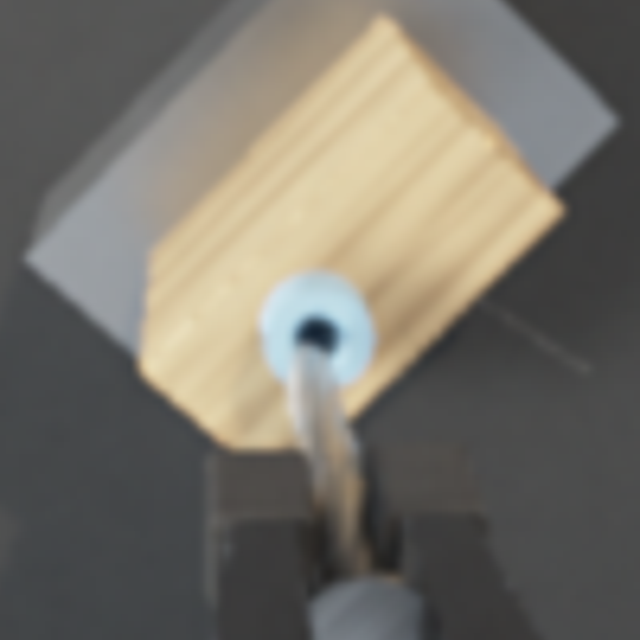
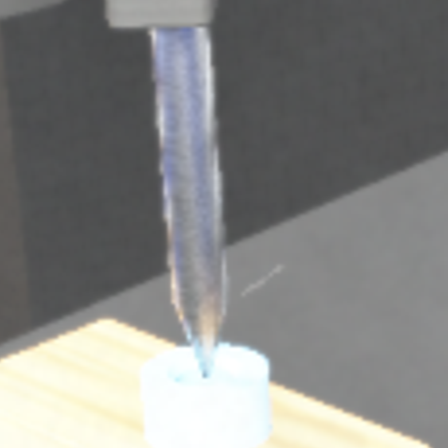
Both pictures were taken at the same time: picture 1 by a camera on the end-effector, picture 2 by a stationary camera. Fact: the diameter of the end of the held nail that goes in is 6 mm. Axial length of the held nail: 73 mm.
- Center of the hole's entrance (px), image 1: (319, 341)
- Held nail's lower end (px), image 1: (305, 345)
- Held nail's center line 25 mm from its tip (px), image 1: (321, 423)
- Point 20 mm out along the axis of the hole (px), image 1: (331, 402)
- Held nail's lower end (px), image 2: (207, 375)
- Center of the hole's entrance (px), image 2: (204, 370)
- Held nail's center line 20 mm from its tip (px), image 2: (193, 202)
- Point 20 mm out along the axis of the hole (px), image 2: (191, 198)
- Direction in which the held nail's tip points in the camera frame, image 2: [0.04, 0.87, 0.50]
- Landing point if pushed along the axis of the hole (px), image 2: (207, 377)
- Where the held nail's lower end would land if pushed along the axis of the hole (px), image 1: (305, 345)
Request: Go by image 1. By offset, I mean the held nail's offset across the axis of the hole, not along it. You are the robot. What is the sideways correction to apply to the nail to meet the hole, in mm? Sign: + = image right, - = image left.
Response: +2 mm
